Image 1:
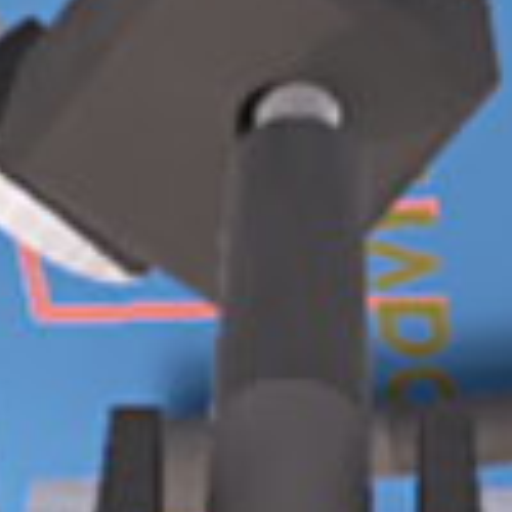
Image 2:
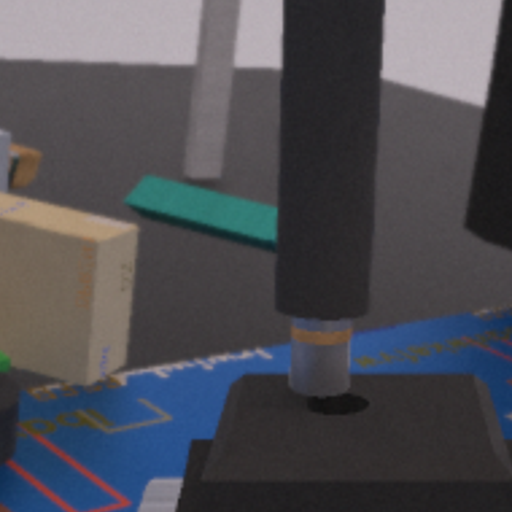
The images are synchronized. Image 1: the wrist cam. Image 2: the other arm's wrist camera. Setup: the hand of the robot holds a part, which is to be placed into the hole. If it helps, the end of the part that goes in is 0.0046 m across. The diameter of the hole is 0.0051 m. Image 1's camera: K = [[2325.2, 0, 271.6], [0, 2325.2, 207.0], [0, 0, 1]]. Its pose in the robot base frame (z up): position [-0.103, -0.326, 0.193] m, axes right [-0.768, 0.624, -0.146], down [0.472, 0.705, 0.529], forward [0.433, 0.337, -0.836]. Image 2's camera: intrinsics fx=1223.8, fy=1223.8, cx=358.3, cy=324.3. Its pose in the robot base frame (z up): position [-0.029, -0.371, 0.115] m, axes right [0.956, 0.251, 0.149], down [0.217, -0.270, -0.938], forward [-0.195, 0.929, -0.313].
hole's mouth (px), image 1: [279, 123]
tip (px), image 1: [298, 118]
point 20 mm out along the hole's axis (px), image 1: [270, 292]
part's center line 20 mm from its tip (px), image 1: [293, 309]
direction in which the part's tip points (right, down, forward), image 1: [0.02, -0.50, 0.86]
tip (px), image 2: [319, 388]
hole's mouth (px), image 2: [336, 403]
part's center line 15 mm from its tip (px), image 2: [326, 198]
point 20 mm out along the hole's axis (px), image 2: [334, 148]
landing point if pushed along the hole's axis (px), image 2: [319, 402]
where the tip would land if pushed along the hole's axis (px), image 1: [298, 110]
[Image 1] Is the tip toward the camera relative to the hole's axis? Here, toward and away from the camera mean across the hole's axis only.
yes
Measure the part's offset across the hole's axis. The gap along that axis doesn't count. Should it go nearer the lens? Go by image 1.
No
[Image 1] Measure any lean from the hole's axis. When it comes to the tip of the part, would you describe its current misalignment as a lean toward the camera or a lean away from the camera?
Toward
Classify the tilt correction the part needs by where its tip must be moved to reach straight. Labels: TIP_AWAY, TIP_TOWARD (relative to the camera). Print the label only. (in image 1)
TIP_AWAY
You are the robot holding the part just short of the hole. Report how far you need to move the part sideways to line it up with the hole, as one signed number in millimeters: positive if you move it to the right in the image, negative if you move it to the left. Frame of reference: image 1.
-1.0 mm
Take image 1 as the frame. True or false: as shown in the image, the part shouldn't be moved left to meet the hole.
False
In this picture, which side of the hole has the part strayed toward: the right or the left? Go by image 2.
It has strayed toward the left.
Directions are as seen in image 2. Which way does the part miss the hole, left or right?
left
